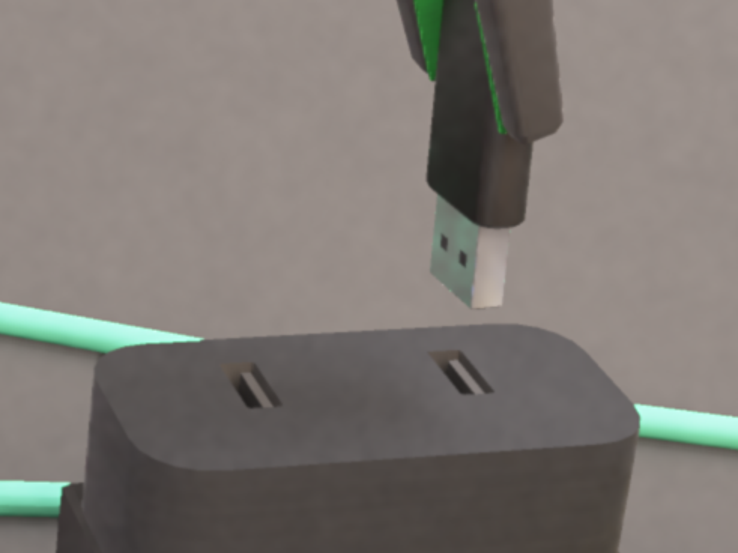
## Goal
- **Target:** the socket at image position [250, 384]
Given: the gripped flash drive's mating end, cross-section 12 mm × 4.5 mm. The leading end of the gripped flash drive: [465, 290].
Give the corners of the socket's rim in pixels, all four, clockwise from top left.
[218, 363], [253, 361], [284, 406], [247, 408]

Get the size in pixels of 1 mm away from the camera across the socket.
3.6

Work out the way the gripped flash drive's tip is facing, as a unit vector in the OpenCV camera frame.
[-0.05, 0.93, 0.37]

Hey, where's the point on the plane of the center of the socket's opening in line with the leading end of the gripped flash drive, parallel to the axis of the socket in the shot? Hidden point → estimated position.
[448, 406]

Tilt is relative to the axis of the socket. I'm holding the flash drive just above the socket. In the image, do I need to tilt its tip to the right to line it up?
No

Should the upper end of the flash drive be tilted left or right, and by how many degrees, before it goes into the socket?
Right, 2.2 degrees

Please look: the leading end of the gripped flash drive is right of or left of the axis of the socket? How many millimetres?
25.7 mm right

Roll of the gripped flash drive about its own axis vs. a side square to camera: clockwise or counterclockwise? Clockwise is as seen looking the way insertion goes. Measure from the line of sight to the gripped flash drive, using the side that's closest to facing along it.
counterclockwise

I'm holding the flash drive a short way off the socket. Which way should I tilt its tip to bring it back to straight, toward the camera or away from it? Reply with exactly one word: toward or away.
away

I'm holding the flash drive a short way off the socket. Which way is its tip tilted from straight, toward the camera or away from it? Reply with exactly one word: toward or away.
toward
